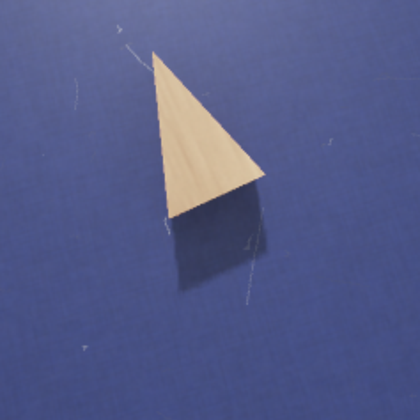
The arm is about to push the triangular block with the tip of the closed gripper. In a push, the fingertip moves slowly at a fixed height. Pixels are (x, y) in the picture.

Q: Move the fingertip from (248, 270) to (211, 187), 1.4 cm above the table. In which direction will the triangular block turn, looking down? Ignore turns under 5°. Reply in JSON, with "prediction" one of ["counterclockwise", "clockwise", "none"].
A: {"prediction": "none"}
